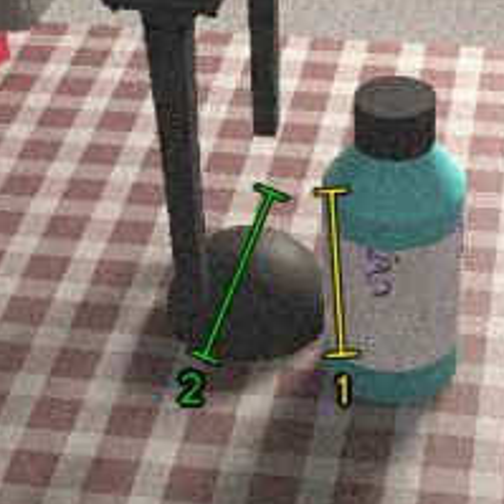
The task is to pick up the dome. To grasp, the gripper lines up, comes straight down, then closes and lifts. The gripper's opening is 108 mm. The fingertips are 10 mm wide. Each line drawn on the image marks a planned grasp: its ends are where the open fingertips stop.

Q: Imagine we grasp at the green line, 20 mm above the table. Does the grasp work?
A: No.
